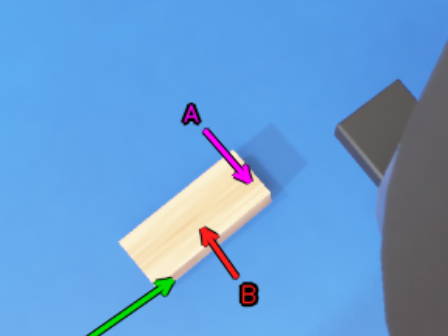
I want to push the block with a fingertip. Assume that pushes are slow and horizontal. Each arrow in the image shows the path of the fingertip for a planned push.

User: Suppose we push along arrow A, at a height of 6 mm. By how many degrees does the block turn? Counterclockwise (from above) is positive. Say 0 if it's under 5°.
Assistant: -31
